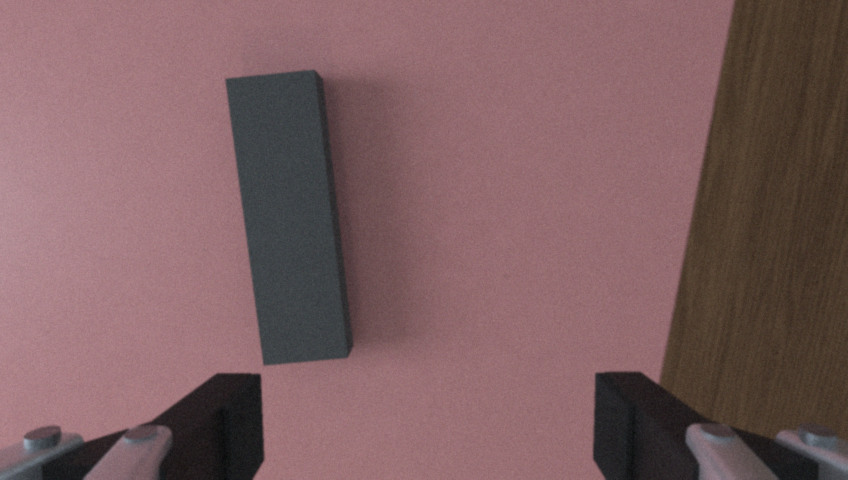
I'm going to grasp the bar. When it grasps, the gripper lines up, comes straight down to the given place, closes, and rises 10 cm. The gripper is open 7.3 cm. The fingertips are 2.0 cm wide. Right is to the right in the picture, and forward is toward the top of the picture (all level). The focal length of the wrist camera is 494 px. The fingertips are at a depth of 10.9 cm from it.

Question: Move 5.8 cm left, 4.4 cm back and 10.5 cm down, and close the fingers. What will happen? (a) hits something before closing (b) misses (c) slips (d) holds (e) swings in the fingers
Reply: b

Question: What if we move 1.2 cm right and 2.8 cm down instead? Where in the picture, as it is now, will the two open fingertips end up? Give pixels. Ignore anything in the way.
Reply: (339, 370) and (601, 369)

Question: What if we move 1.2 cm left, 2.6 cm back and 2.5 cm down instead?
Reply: (255, 463) and (517, 462)
